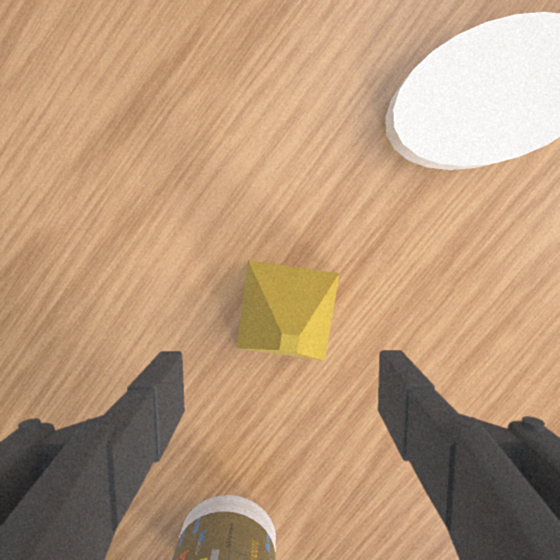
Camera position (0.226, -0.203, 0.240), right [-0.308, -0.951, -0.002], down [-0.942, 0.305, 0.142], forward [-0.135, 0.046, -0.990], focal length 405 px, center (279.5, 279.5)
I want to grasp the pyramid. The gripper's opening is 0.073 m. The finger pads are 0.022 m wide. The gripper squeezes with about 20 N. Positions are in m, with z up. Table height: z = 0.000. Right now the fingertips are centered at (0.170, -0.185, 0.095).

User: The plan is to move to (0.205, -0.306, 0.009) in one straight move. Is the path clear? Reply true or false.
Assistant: true

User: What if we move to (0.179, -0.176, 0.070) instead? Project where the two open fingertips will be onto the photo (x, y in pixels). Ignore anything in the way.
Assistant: (170, 345) and (338, 344)

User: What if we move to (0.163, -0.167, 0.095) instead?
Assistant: (145, 412) and (337, 411)

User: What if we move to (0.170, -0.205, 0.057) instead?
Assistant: (244, 337) and (401, 337)
